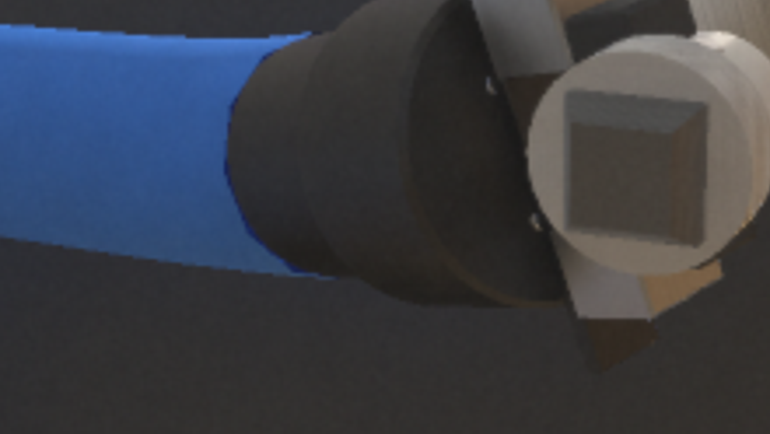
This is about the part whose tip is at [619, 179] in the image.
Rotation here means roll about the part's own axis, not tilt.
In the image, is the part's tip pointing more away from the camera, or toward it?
toward
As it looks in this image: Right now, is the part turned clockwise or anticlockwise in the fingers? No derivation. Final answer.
clockwise
